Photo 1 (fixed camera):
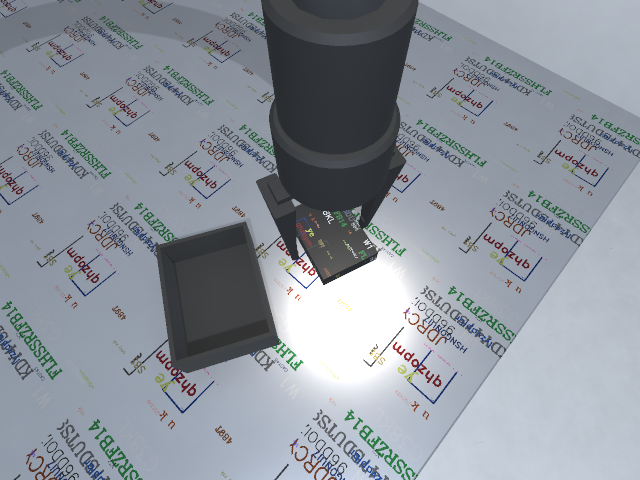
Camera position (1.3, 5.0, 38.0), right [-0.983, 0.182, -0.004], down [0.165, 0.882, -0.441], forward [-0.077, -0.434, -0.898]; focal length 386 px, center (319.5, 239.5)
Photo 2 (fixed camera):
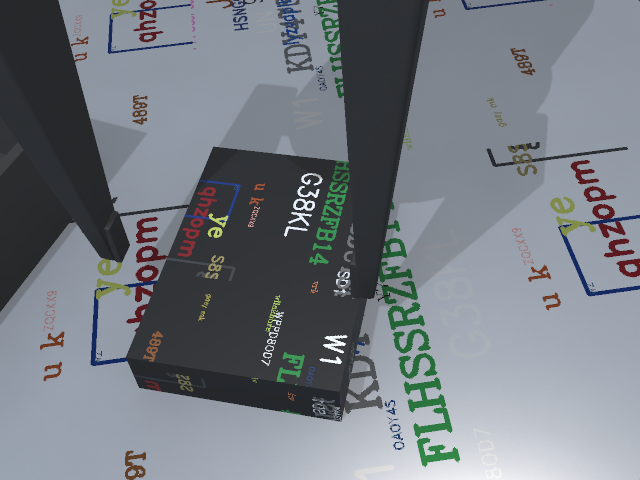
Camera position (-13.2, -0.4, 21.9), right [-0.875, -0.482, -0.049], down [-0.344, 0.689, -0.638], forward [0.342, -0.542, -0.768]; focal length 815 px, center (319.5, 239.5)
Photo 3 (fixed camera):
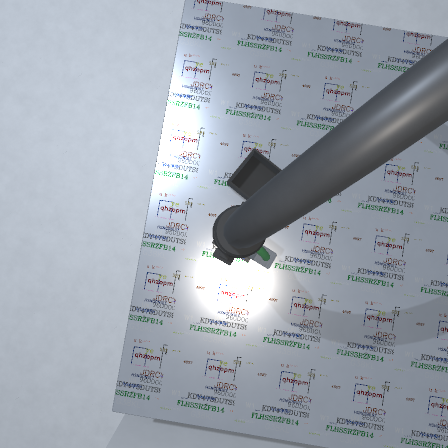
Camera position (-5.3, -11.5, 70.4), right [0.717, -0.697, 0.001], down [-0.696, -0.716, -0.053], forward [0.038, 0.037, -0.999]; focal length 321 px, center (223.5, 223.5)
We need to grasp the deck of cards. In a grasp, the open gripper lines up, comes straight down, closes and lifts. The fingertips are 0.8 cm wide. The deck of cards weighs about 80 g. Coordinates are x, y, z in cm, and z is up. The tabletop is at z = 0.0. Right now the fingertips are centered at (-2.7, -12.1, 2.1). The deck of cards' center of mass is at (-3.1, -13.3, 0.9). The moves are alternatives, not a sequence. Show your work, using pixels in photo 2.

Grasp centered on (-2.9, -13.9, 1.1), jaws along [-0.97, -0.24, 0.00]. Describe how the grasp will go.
Open fingertips: (171, 233) and (382, 271)
Their height above the table: 1.1 cm
Way in: clear.
The fingers overlap it by 0.7 cm from their tips.
Width at the pads: 6.3 cm
Once gripped, the pads press on it head-on.
Weight: about 80 g
Center of mass: (271, 270), 0.6 cm horizontally from the middle of where it's gripped
The pads can hold that.
Answer: It's held firmly, and lifts cleanly.

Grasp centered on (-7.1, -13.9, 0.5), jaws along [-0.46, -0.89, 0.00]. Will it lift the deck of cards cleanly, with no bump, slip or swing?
Open fingertips: (293, 368) and (478, 256)
Their height above the table: 0.5 cm
Way in: a finger hits the deck of cards at (292, 357).
Answer: No.

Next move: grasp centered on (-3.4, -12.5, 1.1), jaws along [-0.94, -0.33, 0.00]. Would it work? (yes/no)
Open fingertips: (155, 275) and (380, 298)
Their height above the table: 1.1 cm
Way in: clear.
The fingers overlap it by 0.6 cm from their tips.
Width at the pads: 6.3 cm
Once gripped, the pads press on it head-on.
Weight: about 80 g
Center of mass: (271, 270), 0.8 cm horizontally from the middle of where it's gripped
The pads can hold that.
Answer: yes

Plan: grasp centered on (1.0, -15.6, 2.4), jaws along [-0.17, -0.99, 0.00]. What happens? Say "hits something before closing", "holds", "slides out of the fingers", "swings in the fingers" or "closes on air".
Open fingertips: (121, 219) and (268, 97)
Their height above the table: 2.4 cm
Way in: clear.
Between the pads: nothing. They close 0.6 cm short of it.
Answer: closes on air

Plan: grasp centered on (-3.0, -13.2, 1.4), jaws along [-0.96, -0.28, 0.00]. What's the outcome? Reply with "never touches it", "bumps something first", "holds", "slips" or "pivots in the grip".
Open fingertips: (157, 245) and (376, 277)
Their height above the table: 1.4 cm
Way in: clear.
The fingers overlap it by 0.3 cm from their tips.
Width at the pads: 6.2 cm
Once gripped, the pads press on it head-on.
Weight: about 80 g
Center of mass: (271, 270), 0.1 cm horizontally from the middle of where it's gripped
The pads can hold that.
Answer: holds

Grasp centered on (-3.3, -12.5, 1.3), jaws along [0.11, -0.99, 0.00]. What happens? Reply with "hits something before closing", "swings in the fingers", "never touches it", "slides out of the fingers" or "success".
Open fingertips: (209, 379) and (307, 203)
Their height above the table: 1.3 cm
Way in: a finger hits the deck of cards at (299, 188).
Answer: hits something before closing

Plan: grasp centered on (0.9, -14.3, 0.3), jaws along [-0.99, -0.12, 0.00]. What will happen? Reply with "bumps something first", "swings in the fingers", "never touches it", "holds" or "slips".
Open fingertips: (103, 196) and (285, 248)
Their height above the table: 0.3 cm
Way in: a finger hits the tray at (61, 106).
Answer: bumps something first

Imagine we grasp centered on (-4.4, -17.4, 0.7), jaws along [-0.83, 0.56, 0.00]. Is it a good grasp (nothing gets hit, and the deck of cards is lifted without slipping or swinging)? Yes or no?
Open fingertips: (315, 141) and (417, 276)
Their height above the table: 0.7 cm
Way in: clear.
The fingers overlap it by 1.1 cm from their tips.
They meet a corner or a slope.
That's too steep for friction to hold.
Answer: No
